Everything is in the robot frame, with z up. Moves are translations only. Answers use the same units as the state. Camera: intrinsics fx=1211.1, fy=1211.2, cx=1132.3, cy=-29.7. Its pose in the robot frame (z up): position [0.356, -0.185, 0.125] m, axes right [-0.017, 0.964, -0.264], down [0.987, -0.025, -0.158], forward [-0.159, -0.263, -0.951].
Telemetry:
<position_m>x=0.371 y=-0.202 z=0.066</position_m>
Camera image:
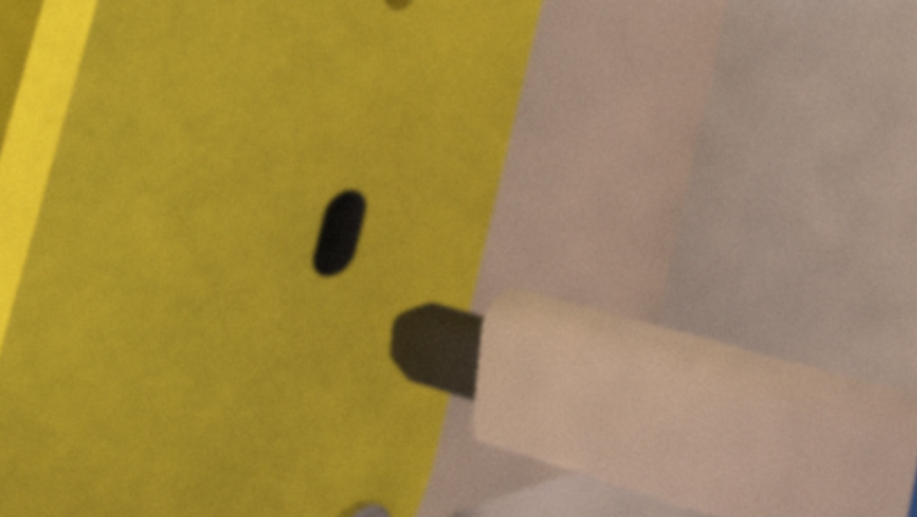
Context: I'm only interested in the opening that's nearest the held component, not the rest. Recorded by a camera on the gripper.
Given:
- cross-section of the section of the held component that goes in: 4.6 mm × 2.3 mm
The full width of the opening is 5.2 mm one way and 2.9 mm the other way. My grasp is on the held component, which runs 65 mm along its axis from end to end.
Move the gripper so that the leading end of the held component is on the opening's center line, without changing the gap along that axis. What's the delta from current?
x=-0.005 y=0.001 z=0.000
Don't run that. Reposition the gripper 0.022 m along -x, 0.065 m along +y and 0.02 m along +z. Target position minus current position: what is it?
x=-0.022 y=0.065 z=0.020
